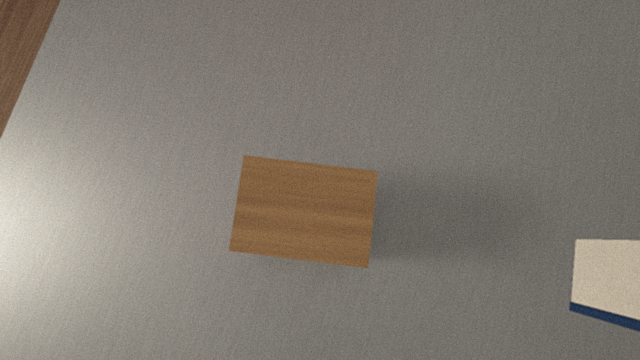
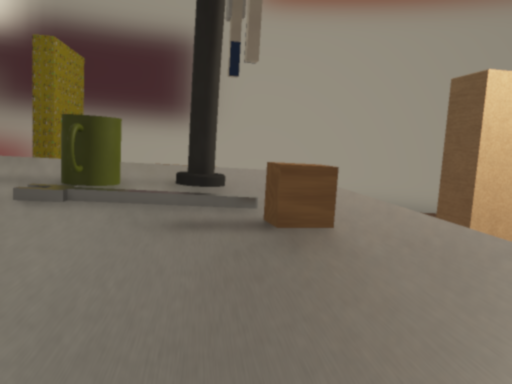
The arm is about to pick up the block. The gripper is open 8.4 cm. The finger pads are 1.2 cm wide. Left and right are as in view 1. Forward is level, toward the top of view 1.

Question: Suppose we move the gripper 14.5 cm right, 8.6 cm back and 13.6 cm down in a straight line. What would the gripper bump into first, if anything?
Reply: Nothing
